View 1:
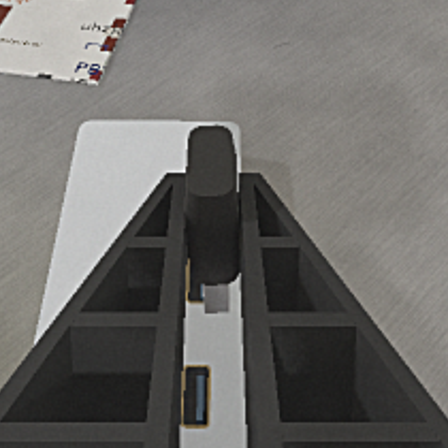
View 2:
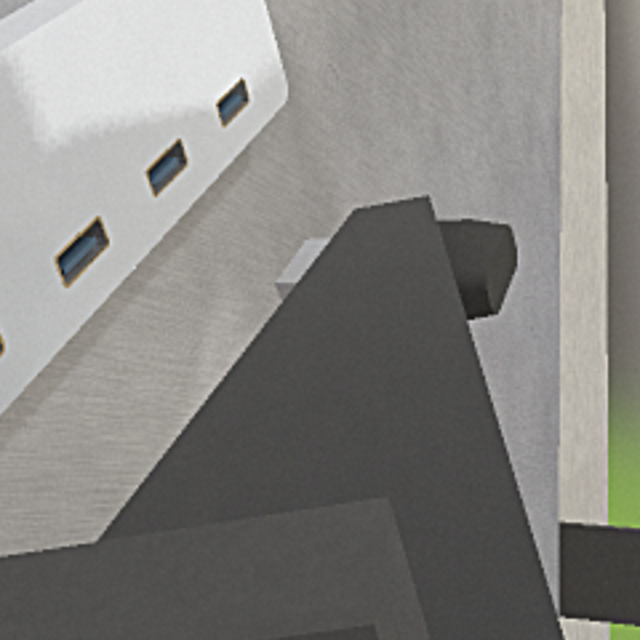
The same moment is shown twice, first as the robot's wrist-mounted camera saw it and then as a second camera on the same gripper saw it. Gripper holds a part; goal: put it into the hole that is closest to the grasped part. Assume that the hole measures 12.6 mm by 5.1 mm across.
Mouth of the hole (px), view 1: [196, 395]
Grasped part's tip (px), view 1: [216, 284]
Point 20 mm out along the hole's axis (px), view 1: [194, 339]
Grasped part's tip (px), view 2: [294, 272]
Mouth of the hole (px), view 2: [82, 250]
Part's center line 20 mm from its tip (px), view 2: [413, 270]
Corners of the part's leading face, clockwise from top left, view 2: [305, 238], [313, 262], [282, 308], [273, 283]
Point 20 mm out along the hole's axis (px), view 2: [186, 249]
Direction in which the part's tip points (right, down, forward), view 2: [-0.91, 0.08, 0.40]
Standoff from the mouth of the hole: 38.2 mm
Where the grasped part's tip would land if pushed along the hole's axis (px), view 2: [90, 273]
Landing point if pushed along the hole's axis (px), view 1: [216, 397]

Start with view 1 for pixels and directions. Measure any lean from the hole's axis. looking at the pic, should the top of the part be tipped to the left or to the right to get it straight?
right

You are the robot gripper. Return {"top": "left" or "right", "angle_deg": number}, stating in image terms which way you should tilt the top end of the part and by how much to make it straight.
{"top": "right", "angle_deg": 2}

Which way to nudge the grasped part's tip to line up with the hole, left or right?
Left

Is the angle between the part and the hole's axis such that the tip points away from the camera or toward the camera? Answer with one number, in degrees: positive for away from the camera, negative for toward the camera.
2

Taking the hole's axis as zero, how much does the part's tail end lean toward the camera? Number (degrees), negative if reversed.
2

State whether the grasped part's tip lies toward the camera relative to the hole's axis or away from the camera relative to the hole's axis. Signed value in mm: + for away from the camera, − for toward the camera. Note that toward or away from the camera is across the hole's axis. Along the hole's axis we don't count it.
-0.5

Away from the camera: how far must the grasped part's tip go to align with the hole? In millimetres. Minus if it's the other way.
0.5

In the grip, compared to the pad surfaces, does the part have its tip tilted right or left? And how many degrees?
2° right
